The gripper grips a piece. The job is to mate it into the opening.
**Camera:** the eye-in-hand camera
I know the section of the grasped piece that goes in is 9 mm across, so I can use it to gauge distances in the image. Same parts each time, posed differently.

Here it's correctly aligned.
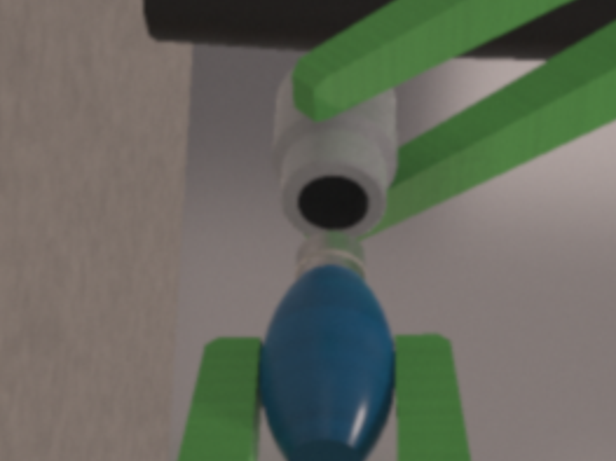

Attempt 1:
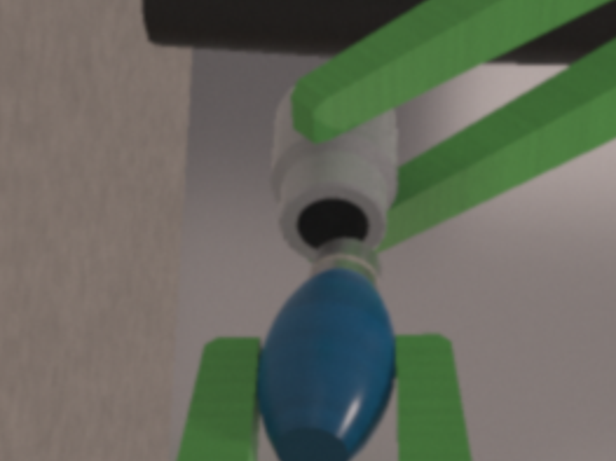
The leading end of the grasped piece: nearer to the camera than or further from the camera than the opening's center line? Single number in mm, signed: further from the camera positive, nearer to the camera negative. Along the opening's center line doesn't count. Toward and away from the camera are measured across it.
0.9
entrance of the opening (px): [332, 226]
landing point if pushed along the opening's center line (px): [348, 231]
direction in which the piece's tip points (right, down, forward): [0.11, -0.68, 0.72]

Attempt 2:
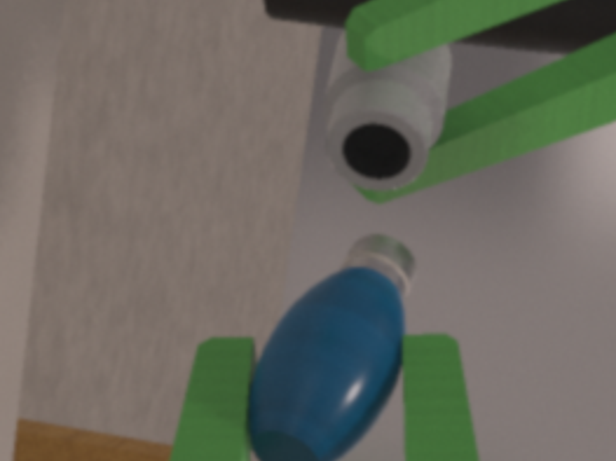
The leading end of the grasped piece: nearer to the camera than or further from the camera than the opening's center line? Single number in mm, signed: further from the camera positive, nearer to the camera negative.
0.7
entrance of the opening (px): [376, 152]
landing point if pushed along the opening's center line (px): [400, 160]
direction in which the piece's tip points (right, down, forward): [0.34, -0.71, 0.62]

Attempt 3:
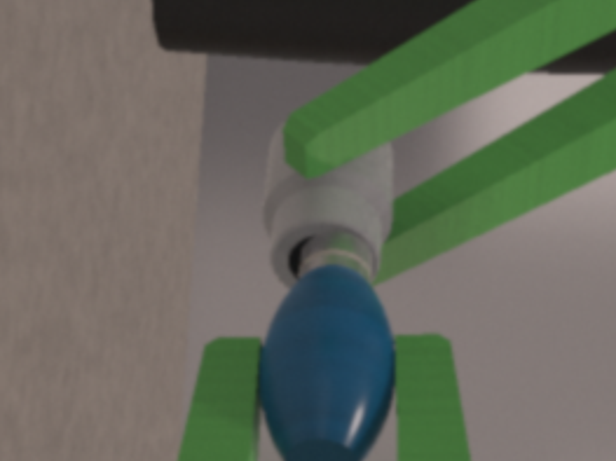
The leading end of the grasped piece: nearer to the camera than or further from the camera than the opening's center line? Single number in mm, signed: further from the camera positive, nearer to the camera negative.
-1.4
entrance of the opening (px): [324, 262]
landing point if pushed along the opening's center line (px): [336, 255]
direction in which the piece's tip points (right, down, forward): [0.04, -0.74, 0.67]
